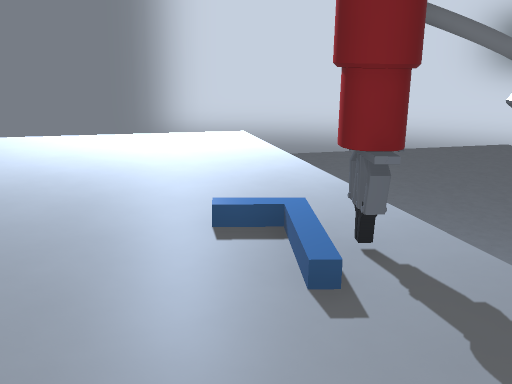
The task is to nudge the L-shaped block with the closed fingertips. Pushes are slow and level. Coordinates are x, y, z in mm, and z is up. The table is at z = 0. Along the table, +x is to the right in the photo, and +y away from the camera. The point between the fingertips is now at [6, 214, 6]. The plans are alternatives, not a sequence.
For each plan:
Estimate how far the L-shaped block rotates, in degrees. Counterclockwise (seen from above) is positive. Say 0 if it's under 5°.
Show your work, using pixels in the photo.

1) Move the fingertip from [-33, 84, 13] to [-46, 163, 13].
Center of mass: [287, 227]
Path: [340, 306] to [306, 255]
Looking along the push, its line passes 1 mm left of the center of mass.
That leaves almost no lever to turn it.
Answer: 0

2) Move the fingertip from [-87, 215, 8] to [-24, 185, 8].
Center of mass: [287, 227]
Path: [249, 236] to [331, 250]
Looking along the push, its line passes 27 mm right of the center of mass.
Pushing on the right turns it counterclockwise.
Answer: 19

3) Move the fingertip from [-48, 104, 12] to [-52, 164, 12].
Center of mass: [287, 227]
Path: [311, 292] to [297, 255]
Looking along the push, its line passes 1 mm left of the center of mass.
That leaves almost no lever to turn it.
Answer: 0

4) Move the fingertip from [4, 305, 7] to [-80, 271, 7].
Center of mass: [287, 227]
Path: [342, 207] to [257, 217]
Looking along the push, its line passes 47 mm right of the center of mass.
Pushing on the right turns it counterclockwise.
Answer: 28

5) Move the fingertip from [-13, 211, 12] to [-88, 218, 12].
Center of mass: [287, 227]
Path: [340, 234] to [248, 230]
Looking along the push, its line passes 14 mm left of the center of mass.
Pushing on the left turns it clockwise.
Answer: -24

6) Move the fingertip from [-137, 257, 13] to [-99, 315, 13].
Center of mass: [287, 227]
Path: [193, 214] to [238, 197]
Looking along the push, its line passes 84 mm left of the center of mass.
Pushing on the left turns it clockwise.
Answer: -16
